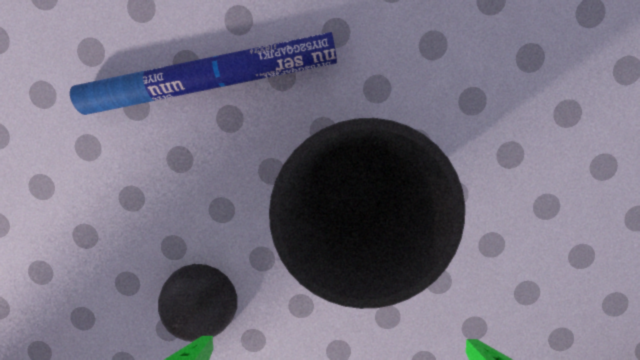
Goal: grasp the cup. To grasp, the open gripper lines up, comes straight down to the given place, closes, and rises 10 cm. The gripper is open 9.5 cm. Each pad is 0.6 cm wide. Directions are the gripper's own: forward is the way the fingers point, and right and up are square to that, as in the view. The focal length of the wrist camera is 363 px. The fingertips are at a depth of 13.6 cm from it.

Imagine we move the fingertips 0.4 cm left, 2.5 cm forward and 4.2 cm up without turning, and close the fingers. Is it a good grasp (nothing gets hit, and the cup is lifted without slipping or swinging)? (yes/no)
yes

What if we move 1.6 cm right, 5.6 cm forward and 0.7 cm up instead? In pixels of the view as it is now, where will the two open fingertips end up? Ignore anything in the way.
[275, 268] and [456, 269]

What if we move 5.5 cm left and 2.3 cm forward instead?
[104, 311] and [319, 313]

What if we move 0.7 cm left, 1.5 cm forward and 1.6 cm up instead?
[206, 284] and [437, 286]

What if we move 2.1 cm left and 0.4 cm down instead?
[159, 351] and [409, 354]

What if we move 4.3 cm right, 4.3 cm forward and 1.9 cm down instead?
[327, 327] and [518, 329]

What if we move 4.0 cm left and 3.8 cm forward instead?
[155, 295] and [351, 297]
